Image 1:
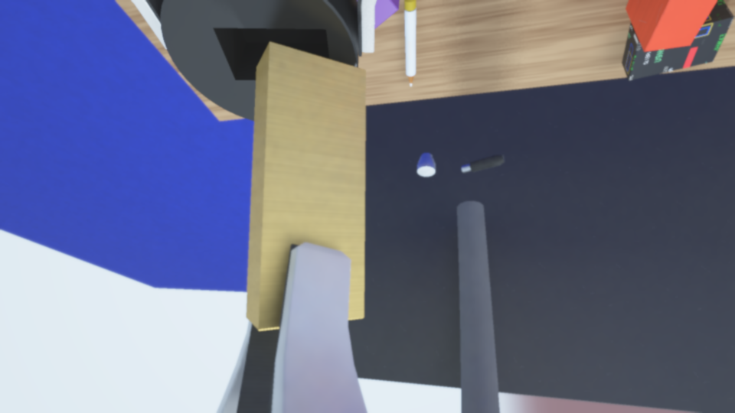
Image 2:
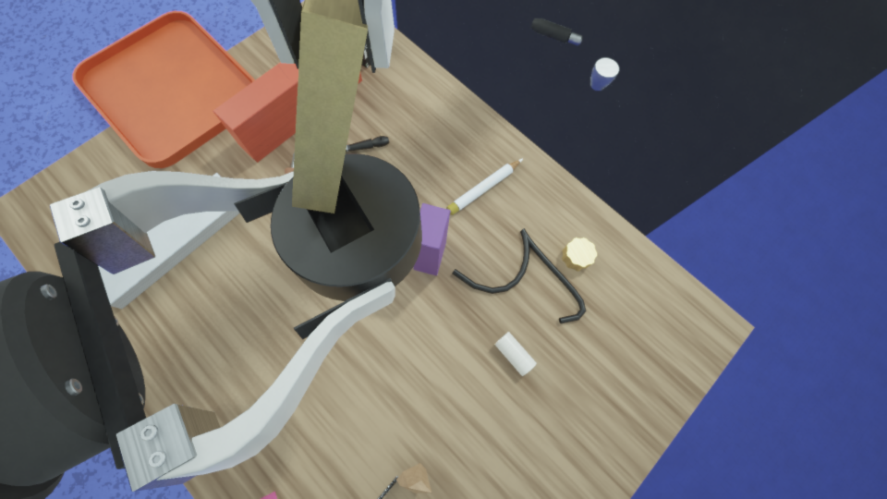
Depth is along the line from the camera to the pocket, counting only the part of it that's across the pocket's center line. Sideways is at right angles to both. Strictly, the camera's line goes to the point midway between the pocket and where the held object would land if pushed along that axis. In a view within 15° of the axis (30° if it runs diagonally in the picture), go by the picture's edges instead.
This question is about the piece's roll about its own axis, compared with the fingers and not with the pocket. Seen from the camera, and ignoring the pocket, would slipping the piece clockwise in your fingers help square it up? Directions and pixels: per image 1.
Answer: Yes

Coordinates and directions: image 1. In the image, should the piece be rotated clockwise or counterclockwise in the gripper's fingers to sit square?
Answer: clockwise

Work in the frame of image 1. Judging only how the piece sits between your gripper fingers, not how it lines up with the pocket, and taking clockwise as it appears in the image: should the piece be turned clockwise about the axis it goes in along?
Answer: Yes

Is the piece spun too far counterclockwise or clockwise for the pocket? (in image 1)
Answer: Clockwise

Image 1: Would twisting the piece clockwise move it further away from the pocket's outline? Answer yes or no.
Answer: Yes

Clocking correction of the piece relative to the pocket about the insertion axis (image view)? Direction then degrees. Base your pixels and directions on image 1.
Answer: CCW 30 deg

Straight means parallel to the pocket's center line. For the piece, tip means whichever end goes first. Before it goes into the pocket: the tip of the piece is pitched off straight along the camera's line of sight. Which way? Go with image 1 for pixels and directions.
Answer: Toward the lens

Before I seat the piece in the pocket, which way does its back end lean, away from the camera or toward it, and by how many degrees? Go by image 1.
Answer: Away from the camera, by 21 degrees.

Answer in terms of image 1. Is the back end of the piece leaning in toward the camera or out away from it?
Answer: away

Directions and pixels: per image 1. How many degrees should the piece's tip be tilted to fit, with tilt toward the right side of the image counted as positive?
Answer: 8°

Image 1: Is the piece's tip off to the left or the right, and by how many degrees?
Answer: The left, 8°

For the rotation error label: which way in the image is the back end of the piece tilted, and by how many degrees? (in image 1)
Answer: Right, 8°

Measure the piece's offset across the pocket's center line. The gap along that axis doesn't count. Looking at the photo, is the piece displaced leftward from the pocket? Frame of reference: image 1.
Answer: No

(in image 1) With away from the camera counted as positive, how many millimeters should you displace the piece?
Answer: 4 mm

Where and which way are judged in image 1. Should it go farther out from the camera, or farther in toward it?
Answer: Farther out from the camera, 4 mm.

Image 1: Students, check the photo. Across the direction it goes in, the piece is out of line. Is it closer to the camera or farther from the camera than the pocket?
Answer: Closer
